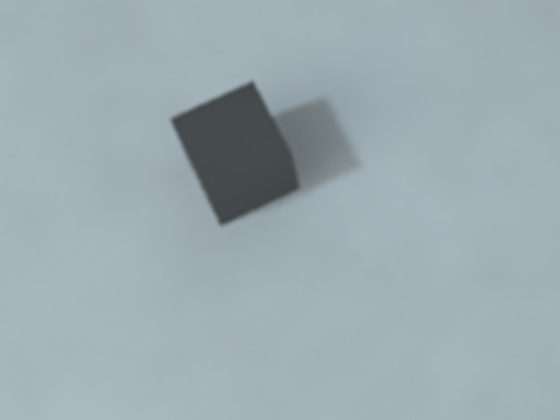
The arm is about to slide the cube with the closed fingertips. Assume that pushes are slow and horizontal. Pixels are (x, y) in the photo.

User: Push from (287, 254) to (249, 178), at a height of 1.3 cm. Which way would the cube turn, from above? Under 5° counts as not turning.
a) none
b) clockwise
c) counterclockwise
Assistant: a
